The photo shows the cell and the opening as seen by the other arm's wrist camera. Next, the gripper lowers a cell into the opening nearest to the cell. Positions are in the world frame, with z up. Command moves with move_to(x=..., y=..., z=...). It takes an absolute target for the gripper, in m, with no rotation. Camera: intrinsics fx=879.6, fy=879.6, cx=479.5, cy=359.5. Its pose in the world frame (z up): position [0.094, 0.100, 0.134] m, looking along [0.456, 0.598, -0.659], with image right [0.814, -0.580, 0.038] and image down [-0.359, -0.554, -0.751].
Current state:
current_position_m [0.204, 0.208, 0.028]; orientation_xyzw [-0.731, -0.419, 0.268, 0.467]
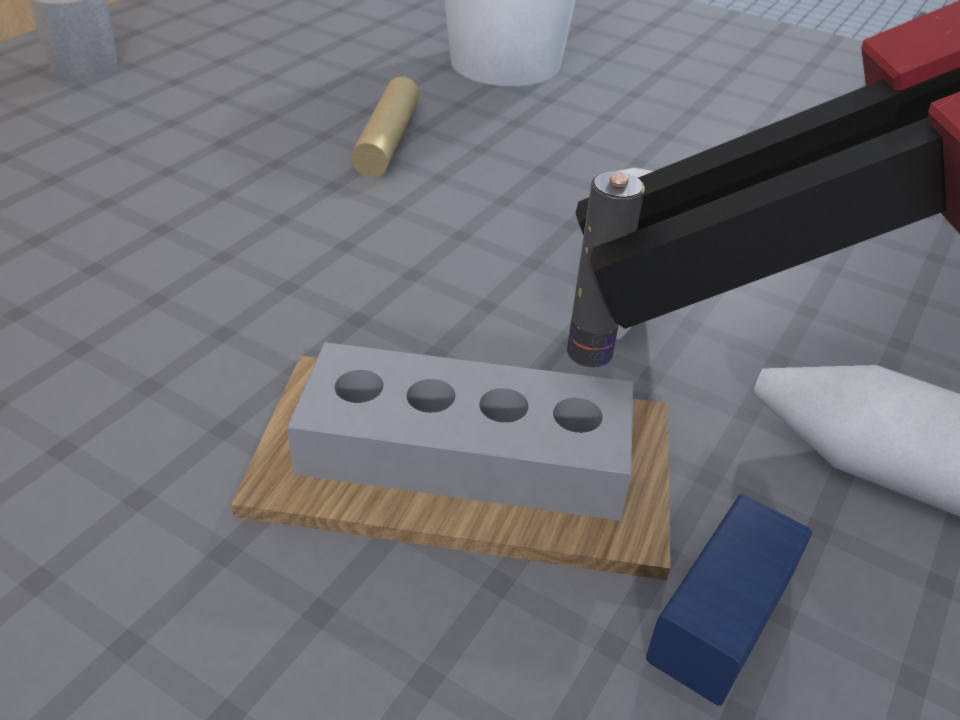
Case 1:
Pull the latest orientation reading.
[-0.731, -0.419, 0.268, 0.467]
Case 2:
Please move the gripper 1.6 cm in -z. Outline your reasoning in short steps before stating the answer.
Now at [0.204, 0.208, 0.028]
Move by [0.000, 0.000, -0.016]
x: 0.204 + 0.000 = 0.204
y: 0.208 + 0.000 = 0.208
z: 0.028 - 0.016 = 0.012
So: move_to(x=0.204, y=0.208, z=0.012)
